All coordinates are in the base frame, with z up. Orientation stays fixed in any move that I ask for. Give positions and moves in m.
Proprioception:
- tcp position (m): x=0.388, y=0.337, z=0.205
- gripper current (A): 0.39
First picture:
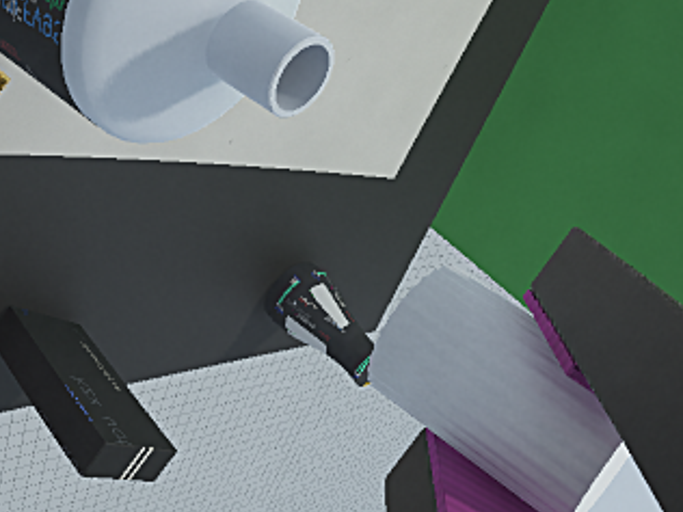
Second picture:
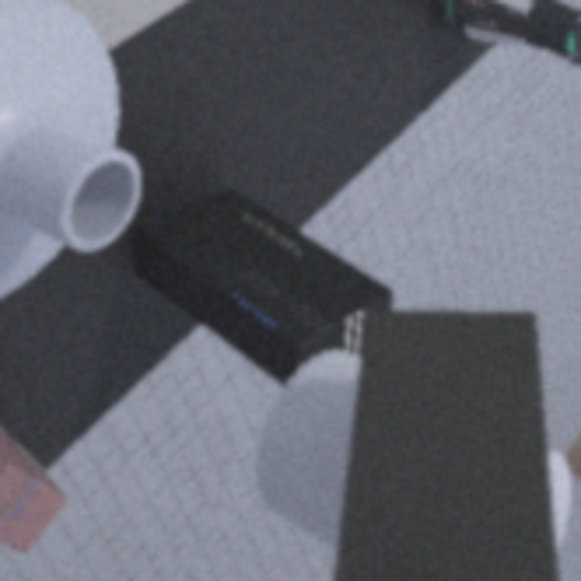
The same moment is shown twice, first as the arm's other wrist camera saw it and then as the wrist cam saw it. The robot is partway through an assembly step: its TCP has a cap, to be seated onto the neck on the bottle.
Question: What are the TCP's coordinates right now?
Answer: x=0.388, y=0.337, z=0.205
